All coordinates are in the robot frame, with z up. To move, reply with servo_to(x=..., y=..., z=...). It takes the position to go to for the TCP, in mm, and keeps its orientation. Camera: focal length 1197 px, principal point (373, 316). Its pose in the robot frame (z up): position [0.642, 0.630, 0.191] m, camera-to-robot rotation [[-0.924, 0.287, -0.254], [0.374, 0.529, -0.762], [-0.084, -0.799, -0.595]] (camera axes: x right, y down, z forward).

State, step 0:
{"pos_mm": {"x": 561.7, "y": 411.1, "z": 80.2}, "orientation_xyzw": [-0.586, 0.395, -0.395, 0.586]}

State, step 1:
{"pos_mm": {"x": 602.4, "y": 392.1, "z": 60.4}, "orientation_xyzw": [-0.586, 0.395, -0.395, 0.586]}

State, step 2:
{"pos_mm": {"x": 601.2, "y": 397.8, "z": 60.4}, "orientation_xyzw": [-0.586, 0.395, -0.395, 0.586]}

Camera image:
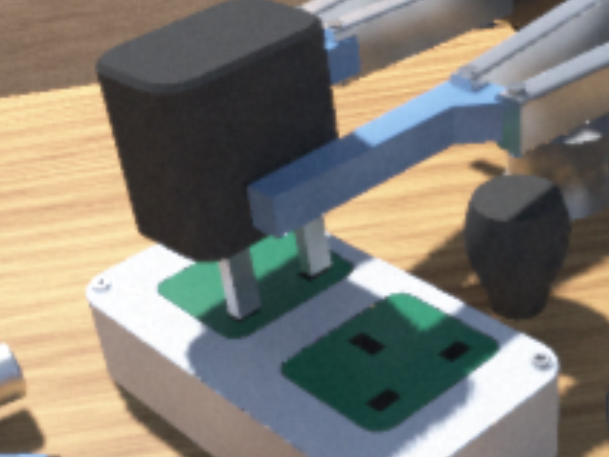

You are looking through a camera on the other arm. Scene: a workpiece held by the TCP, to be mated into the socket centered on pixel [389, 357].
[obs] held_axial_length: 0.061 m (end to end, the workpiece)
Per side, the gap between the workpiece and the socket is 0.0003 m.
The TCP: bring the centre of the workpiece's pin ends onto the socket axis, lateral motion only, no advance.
servo_to(x=582.6, y=435.8, z=60.4)
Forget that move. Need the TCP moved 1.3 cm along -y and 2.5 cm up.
servo_to(x=601.2, y=384.8, z=85.4)
